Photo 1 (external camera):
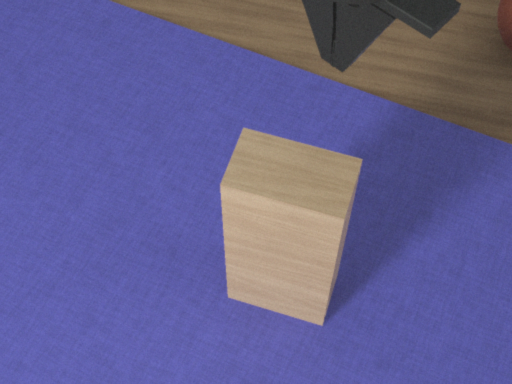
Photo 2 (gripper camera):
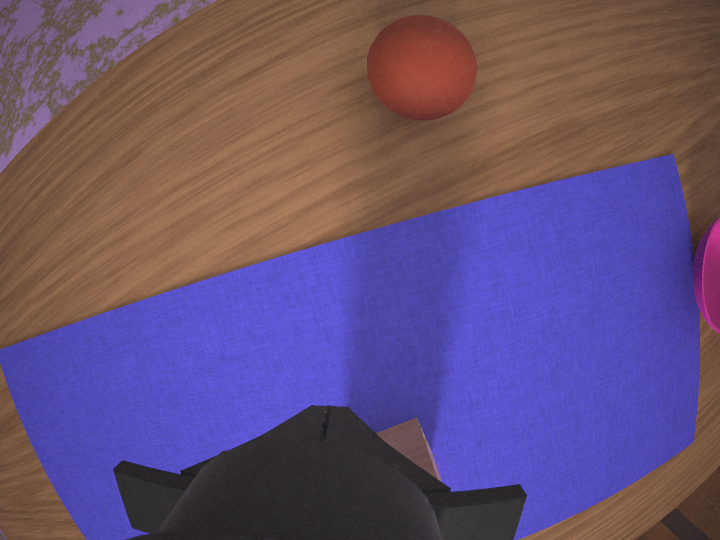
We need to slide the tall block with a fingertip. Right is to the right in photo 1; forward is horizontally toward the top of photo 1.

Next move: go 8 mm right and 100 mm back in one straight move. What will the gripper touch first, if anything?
The tall block
